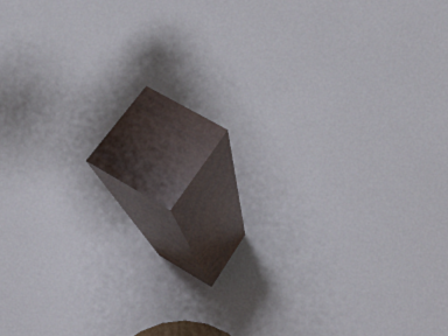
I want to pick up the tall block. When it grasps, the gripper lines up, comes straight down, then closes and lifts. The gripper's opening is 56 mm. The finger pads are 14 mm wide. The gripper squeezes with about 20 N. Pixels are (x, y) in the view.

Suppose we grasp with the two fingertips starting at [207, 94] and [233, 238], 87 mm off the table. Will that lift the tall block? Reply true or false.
false
